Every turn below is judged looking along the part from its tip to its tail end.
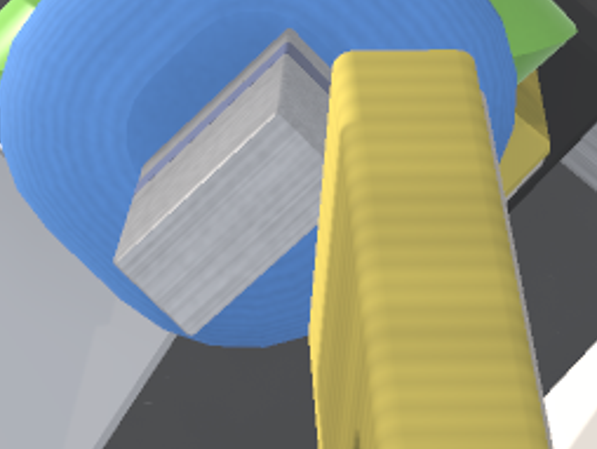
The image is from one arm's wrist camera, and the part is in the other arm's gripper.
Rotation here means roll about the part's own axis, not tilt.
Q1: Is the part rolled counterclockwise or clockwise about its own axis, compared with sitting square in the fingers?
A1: Clockwise
